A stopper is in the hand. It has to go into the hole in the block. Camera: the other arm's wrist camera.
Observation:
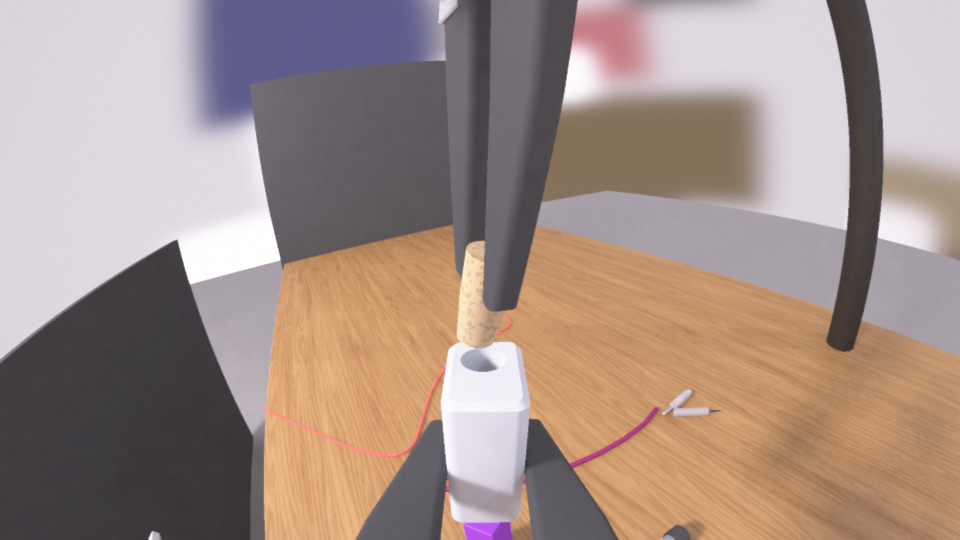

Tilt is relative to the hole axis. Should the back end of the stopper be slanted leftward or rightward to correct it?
It should be slanted leftward.
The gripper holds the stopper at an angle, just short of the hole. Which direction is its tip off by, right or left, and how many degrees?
Left, 10.9 degrees
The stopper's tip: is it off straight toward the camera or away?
Away, by 7.6°.
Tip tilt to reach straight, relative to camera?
7.6° toward the camera.
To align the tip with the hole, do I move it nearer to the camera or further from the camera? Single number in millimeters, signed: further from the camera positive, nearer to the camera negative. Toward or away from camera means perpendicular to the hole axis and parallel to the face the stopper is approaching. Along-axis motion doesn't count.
+4
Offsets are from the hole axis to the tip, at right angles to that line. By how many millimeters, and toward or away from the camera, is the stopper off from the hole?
4 mm toward the camera.
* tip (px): [475, 336]
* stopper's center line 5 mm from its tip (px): [479, 320]
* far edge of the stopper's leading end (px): [476, 325]
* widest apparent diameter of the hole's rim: 45 px
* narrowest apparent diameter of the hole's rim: 24 px
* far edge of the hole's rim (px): [482, 347]
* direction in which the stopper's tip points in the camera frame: [-0.17, 0.88, 0.43]
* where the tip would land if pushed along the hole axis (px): [476, 367]
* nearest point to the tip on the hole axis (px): [482, 328]
